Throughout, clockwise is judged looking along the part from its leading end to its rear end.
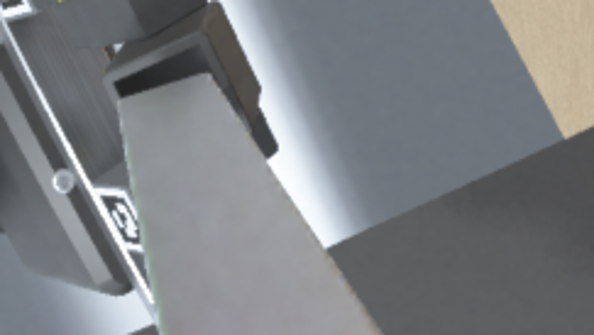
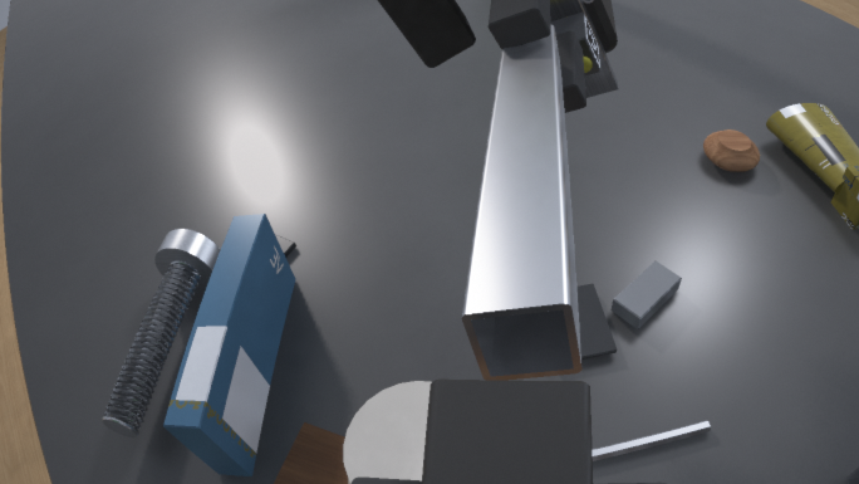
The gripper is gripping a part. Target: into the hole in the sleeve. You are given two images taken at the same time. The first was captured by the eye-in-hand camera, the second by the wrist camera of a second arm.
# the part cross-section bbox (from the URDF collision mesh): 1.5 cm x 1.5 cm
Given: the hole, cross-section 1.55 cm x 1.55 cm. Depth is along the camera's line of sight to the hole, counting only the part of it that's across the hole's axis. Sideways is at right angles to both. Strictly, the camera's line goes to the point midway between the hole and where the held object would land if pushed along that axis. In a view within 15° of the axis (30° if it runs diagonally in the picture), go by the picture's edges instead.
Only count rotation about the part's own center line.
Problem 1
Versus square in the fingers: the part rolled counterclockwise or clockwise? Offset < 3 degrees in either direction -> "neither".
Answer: clockwise
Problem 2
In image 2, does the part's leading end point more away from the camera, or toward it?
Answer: toward
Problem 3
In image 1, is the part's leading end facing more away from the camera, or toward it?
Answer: away
